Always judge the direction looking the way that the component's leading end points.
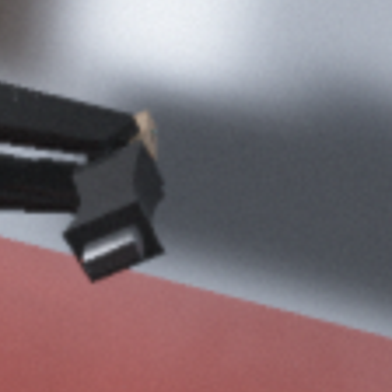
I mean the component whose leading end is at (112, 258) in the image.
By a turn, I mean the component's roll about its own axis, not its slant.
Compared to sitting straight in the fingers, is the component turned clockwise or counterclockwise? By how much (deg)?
clockwise, 19°
